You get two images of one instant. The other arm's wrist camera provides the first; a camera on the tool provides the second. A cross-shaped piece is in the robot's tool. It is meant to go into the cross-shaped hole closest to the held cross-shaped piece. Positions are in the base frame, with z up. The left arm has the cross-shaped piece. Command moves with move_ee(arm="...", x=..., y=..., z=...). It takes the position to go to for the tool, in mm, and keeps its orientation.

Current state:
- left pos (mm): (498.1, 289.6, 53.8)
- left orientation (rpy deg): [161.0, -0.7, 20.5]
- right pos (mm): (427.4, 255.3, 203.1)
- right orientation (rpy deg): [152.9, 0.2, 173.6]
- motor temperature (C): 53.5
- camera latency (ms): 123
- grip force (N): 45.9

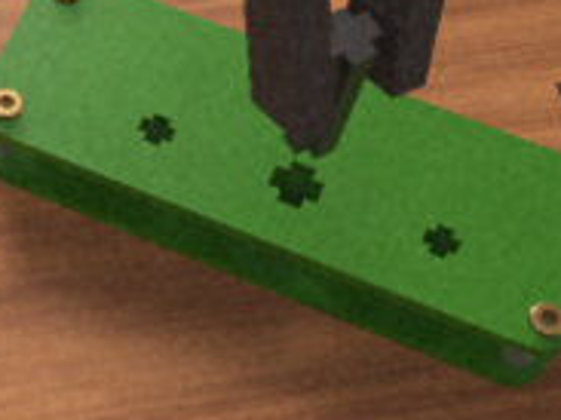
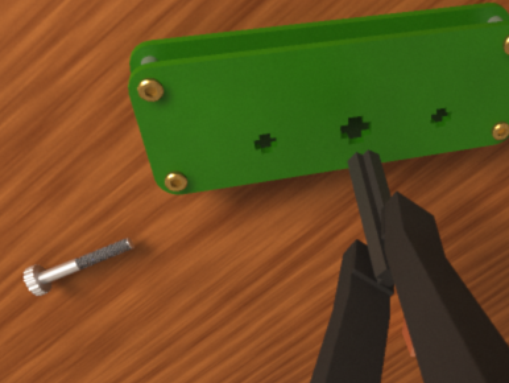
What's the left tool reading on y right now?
289.6
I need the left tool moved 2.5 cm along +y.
move_ee(arm="left", x=498.1, y=314.6, z=53.8)
